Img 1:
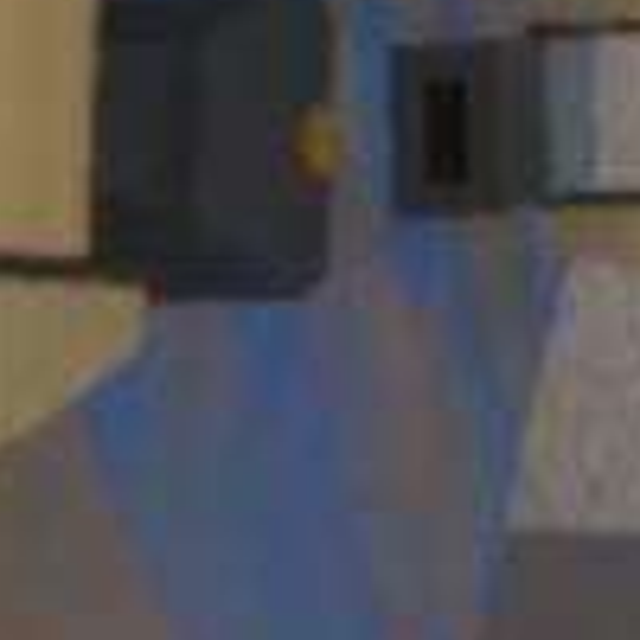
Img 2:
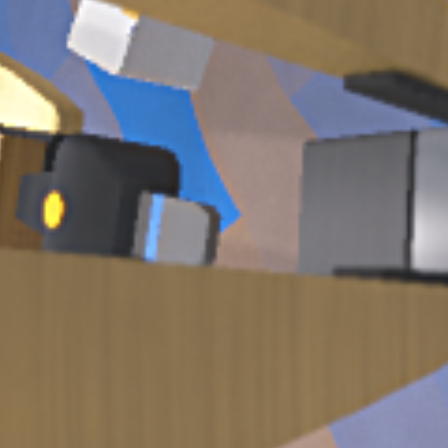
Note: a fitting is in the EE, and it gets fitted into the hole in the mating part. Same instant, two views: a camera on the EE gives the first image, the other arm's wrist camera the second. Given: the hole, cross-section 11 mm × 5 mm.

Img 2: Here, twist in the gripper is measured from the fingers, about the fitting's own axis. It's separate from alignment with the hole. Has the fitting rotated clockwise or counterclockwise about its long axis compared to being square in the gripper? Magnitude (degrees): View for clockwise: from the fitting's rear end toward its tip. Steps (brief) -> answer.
Across its tip, its midline runs from (209, 262) to (215, 216)
Square in the fingers, that would run from (209, 262) to (215, 216)
So it's rolled about 0°
Answer: 0°
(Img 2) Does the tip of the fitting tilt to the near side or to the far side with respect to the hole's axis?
near side
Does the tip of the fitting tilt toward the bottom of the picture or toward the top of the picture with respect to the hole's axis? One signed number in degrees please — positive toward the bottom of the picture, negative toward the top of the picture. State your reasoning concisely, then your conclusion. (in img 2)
Tip at (212, 239)
50 mm back along its center line: (45, 201)
If it were straight, that would be at (36, 252)
The difference has a component of 50.4 px toward the top of the picture
At about 5.92 px/mm, that's 50.4 / 5.92 = 8.5 mm
Its rear end leans asin(8.5 / 50) = 10° that way, so its tip points toward the bottom of the picture
Answer: 10
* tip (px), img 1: (328, 174)
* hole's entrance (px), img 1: (443, 131)
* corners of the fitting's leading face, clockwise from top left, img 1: (317, 137), (342, 137), (340, 211), (315, 212)
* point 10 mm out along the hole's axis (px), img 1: (410, 138)
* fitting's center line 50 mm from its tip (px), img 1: (47, 114)
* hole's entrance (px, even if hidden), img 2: (329, 214)
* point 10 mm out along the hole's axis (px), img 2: (278, 218)
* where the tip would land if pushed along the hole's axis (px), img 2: (338, 231)
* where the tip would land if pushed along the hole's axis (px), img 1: (424, 151)
